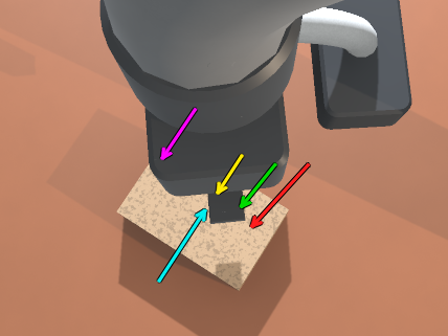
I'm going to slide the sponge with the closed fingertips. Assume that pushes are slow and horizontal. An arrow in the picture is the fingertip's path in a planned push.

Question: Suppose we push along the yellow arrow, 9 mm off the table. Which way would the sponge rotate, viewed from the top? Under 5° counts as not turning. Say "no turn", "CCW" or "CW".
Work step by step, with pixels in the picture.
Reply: The push goes from (241, 155) to (217, 192).
In the picture, it goes mostly down.
The center of mass is at (204, 213).
The push's line passes through the center of mass.
Pushing down, through the center of mass, slides it with almost no turn.
Answer: no turn
